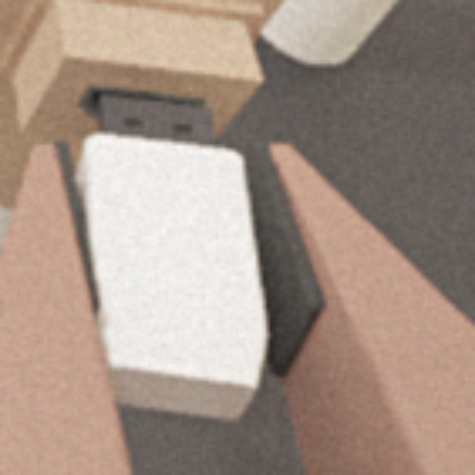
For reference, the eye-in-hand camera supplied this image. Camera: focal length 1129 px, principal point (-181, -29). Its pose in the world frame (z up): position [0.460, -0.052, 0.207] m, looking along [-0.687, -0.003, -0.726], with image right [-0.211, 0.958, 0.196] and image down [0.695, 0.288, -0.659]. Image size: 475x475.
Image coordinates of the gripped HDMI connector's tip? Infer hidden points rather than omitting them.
(152, 111)
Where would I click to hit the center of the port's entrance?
(138, 107)
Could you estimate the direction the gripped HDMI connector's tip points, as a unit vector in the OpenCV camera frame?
[0.15, -0.68, 0.72]
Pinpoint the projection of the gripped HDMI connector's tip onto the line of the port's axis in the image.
(142, 125)
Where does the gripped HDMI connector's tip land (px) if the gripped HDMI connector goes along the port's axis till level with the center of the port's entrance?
(148, 92)
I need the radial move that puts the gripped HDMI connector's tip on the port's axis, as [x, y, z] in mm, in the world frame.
[0.0, 0.1, -3.5]
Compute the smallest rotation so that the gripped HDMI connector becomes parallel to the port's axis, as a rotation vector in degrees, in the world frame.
[0, 2, 9]
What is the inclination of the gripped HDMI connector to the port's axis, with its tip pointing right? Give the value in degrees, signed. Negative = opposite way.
7
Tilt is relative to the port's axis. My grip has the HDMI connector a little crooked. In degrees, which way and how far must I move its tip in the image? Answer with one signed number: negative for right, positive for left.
7°
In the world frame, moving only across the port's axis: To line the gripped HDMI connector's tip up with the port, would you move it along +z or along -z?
-z
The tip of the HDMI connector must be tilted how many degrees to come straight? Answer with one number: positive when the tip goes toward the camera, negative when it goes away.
+7°
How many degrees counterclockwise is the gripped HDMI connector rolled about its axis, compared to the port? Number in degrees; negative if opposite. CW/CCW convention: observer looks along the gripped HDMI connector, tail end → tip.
11
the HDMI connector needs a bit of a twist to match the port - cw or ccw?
cw
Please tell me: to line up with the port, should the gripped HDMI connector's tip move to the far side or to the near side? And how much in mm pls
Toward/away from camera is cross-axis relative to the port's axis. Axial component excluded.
3 mm to the far side
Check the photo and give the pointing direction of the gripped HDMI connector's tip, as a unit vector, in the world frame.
[-1.00, -0.05, -0.04]
